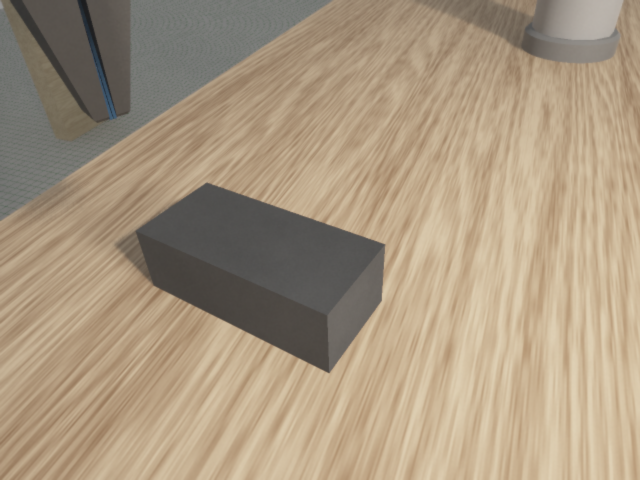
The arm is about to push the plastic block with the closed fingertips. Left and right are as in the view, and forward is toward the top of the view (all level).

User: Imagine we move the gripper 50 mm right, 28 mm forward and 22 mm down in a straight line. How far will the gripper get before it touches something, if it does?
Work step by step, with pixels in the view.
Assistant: Path of the gripper's tip: (107, 114) to (259, 131)
Height above the table: 99 mm to 77 mm
Nothing is in the way.
Answer: All the way
